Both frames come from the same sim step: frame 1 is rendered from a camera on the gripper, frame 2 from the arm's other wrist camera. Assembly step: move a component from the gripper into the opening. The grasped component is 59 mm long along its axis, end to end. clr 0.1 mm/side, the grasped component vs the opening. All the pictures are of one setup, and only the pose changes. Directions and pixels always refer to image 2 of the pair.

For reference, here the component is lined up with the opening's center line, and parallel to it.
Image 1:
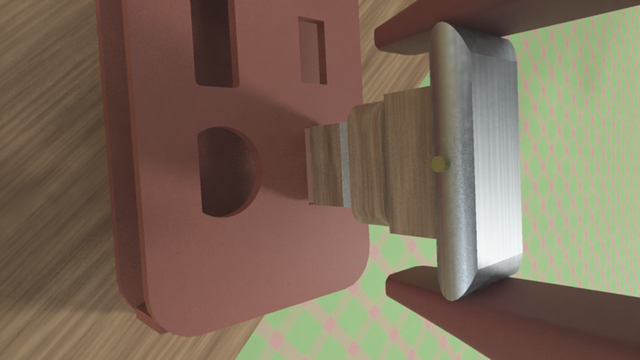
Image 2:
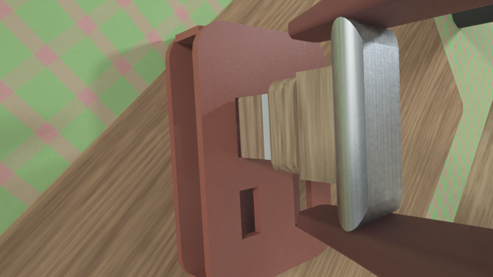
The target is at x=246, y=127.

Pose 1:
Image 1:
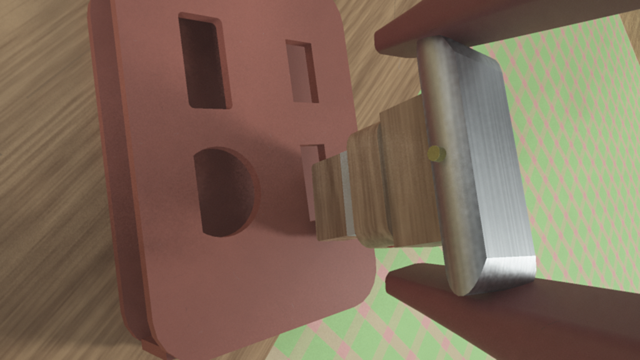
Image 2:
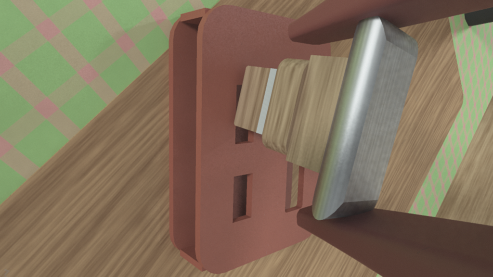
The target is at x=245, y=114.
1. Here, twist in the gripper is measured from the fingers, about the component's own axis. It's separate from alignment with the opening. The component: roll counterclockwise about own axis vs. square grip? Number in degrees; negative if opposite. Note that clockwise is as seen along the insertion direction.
-9

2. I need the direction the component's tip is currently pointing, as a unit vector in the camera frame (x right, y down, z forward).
[-0.64, -0.23, 0.73]

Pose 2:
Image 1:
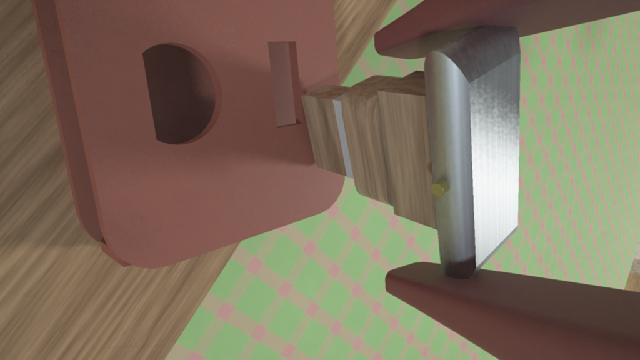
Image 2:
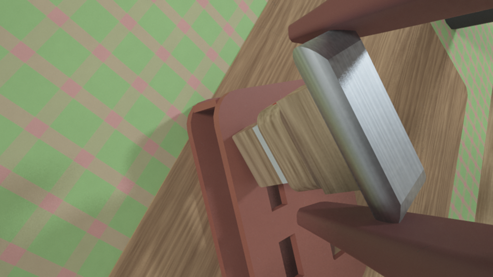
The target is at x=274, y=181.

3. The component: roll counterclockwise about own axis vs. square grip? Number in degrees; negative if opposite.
23

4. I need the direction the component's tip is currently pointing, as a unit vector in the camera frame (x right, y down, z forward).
[-0.60, 0.22, 0.77]

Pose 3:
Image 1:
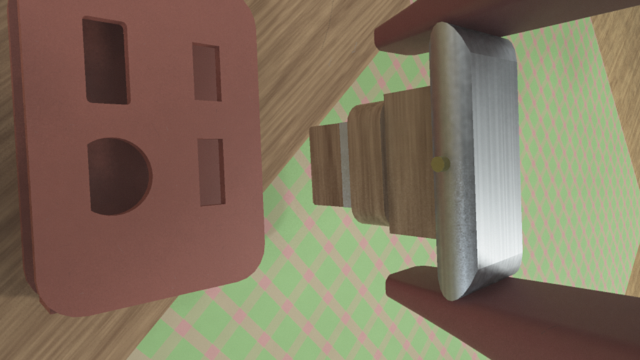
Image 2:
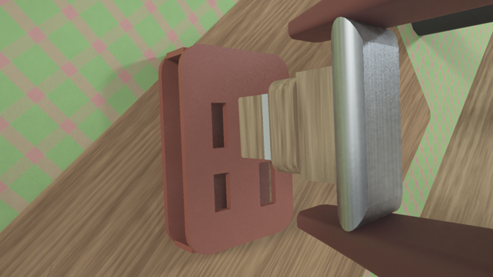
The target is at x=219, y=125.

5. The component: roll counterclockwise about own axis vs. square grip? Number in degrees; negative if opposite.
0

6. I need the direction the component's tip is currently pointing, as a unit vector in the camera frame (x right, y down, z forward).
[-0.65, -0.01, 0.76]

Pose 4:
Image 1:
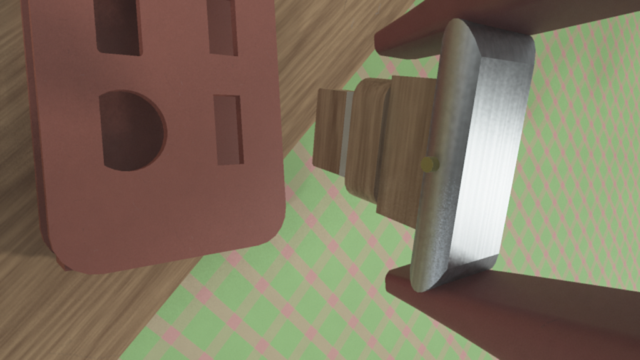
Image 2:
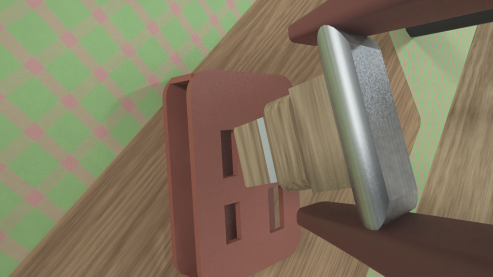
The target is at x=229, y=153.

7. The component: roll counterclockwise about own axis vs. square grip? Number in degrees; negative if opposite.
0

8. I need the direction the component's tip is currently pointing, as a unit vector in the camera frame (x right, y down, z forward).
[-0.67, 0.22, 0.71]
